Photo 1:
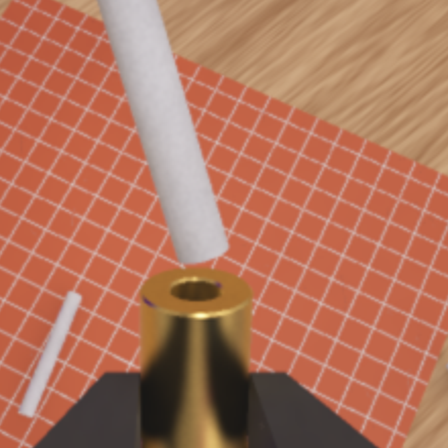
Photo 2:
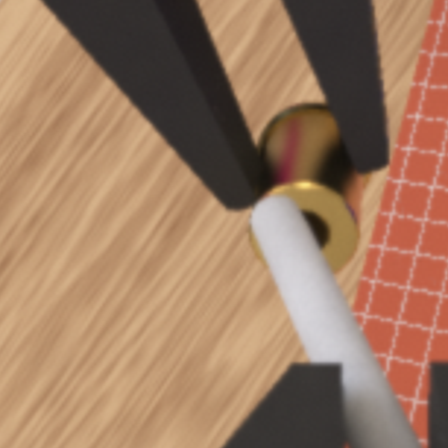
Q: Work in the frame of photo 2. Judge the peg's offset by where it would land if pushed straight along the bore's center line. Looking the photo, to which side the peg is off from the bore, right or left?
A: Left
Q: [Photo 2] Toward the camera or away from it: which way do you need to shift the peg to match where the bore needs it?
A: Away
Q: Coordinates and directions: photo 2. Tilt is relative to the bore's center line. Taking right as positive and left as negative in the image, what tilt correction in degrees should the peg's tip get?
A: 17.5°
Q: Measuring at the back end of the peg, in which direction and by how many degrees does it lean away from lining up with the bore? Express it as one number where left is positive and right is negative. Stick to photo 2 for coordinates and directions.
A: -17.5°
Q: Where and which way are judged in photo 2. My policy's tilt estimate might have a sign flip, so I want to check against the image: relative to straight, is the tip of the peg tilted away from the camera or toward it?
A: The tip is tilted away from the camera.
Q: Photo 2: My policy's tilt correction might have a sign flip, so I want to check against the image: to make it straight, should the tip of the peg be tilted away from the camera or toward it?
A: The tip should be tilted toward the camera.
